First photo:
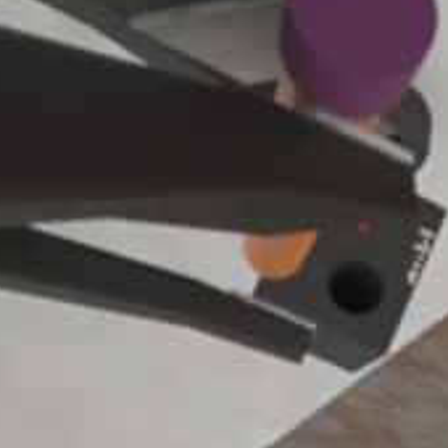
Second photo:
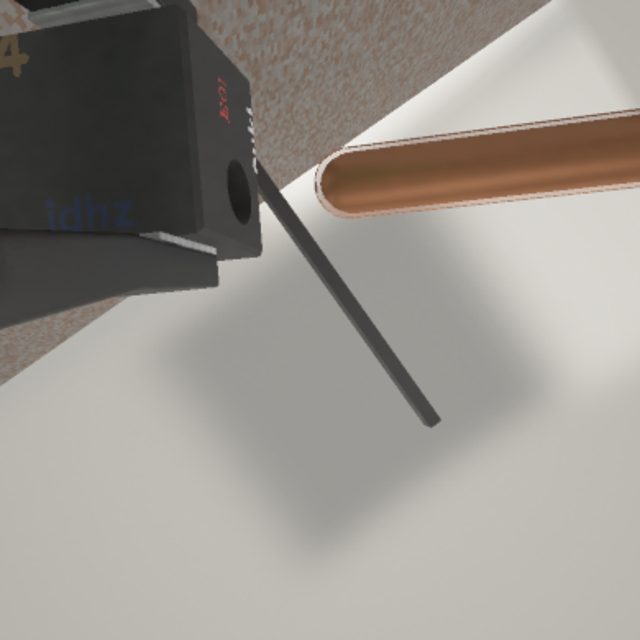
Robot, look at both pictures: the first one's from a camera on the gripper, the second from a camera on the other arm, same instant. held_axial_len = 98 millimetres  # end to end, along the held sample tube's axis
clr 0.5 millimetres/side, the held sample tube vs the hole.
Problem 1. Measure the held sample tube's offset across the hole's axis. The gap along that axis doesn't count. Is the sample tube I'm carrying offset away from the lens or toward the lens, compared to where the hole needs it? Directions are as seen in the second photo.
It's offset toward the lens.
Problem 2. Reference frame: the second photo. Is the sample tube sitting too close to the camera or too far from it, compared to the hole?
Too close
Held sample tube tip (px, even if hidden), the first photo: (271, 254)
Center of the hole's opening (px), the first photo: (355, 287)
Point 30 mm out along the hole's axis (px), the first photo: (384, 257)
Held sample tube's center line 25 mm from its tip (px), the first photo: (283, 221)
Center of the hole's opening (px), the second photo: (239, 192)
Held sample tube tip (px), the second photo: (315, 187)
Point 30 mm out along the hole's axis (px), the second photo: (433, 168)
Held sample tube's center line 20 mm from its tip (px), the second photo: (473, 168)
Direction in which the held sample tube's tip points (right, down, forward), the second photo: [-0.98, 0.05, 0.19]
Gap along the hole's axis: 16 mm
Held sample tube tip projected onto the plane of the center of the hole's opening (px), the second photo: (201, 201)
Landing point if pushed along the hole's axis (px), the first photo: (264, 271)
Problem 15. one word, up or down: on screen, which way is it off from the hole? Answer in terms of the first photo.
up
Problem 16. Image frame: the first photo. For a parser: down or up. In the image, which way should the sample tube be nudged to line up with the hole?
down
